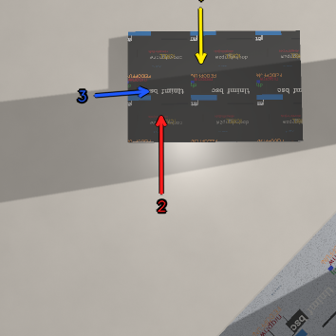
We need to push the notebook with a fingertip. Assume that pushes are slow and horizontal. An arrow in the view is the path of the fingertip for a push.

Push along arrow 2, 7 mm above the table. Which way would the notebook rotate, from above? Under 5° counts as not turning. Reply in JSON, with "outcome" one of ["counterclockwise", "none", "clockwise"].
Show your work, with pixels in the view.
The push goes from (161, 192) to (161, 117).
In the view, it goes mostly up.
The center of mass is at (213, 86).
The push's line passes left of the center of mass.
Pushing up, left of the center of mass, turns it clockwise.
Answer: {"outcome": "clockwise"}
